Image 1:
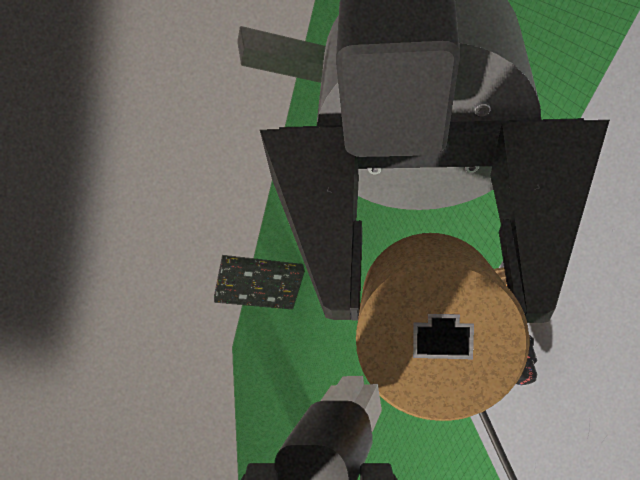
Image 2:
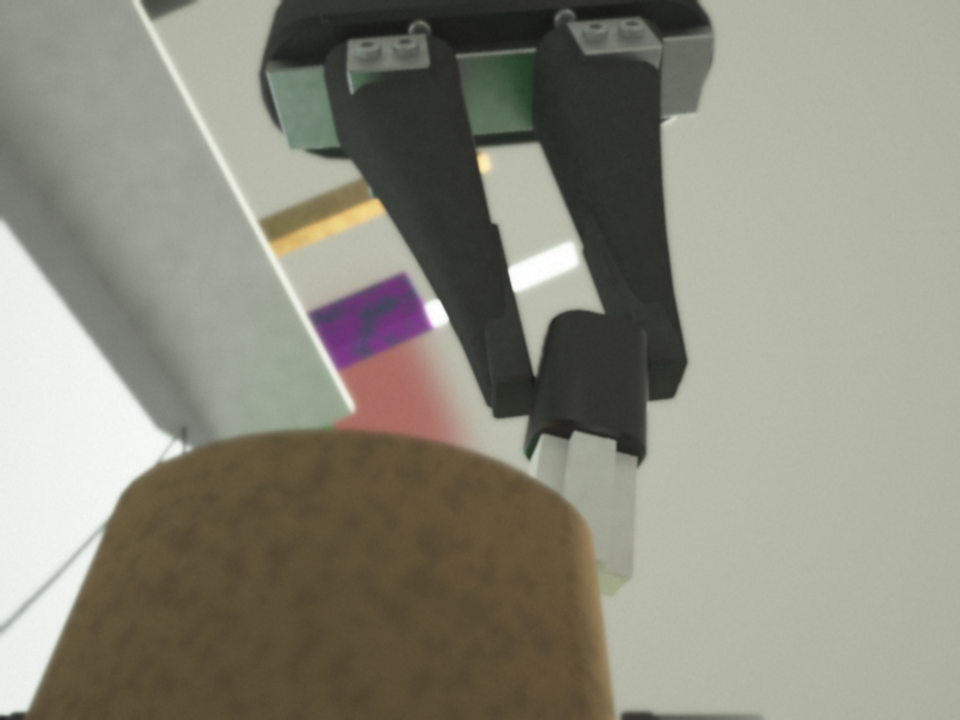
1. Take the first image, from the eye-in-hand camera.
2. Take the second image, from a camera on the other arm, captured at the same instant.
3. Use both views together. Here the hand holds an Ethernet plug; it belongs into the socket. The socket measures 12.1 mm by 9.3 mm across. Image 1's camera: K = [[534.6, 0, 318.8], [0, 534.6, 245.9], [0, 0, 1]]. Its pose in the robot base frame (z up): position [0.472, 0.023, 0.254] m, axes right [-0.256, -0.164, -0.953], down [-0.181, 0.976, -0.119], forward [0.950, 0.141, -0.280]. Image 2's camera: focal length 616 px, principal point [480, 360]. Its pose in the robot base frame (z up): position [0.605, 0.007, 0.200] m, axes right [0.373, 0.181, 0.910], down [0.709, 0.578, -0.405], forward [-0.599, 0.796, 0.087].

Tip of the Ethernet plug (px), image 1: [356, 397]
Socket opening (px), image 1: [443, 340]
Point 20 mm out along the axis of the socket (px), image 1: [453, 378]
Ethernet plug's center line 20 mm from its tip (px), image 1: [332, 439]
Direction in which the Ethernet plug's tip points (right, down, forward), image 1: [0.31, -0.17, 0.94]
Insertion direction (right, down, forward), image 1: [0.12, -0.21, 0.97]
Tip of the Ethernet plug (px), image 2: [570, 576]
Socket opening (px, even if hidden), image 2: [358, 546]
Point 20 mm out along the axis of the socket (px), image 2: [382, 372]
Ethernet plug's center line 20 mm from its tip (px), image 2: [585, 423]
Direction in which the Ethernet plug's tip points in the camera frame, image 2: [-0.19, 0.76, -0.62]
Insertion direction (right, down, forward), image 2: [0.00, 0.76, -0.65]
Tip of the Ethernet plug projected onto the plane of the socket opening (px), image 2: [572, 602]
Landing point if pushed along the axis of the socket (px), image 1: [357, 391]
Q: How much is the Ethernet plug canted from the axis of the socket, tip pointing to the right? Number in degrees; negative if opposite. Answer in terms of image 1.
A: +11
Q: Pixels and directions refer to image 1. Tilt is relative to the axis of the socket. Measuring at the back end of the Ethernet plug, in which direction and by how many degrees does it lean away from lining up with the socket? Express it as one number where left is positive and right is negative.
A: +11°
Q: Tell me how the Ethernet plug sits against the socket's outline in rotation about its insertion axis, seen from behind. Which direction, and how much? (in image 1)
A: Counterclockwise, 9 degrees
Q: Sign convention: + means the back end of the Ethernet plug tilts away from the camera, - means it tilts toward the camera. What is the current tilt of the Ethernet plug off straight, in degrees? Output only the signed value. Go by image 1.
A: -3
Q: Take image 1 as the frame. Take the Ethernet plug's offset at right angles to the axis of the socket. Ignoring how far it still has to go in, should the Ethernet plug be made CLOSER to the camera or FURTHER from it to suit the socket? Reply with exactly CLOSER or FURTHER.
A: CLOSER
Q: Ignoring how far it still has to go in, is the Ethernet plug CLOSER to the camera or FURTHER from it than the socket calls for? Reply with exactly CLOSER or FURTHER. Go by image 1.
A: FURTHER
